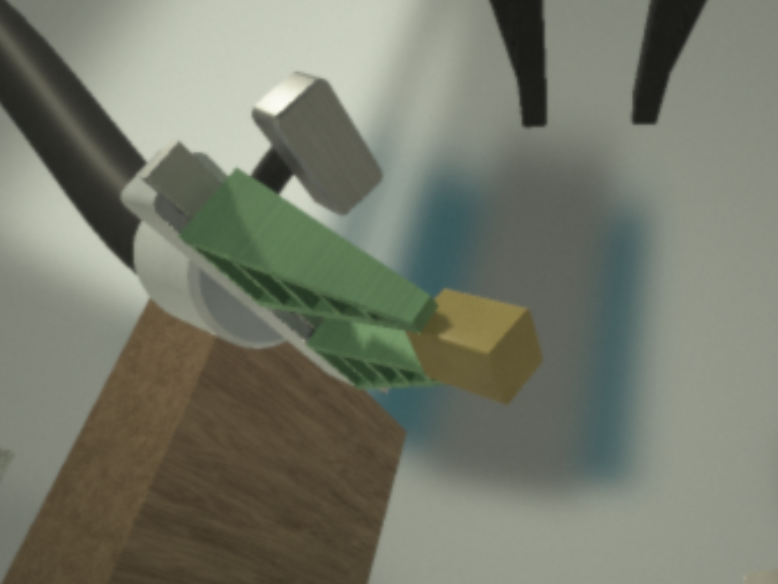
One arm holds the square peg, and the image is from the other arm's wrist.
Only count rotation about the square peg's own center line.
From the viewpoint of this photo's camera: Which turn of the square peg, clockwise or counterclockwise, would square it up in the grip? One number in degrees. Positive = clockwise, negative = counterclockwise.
-14

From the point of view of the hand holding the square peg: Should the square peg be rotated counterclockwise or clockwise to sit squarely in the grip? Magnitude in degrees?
Clockwise, 14 degrees

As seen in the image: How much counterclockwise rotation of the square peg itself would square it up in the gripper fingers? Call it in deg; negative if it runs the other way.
14

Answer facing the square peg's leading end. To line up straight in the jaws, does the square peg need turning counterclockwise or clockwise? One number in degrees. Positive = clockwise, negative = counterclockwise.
-14
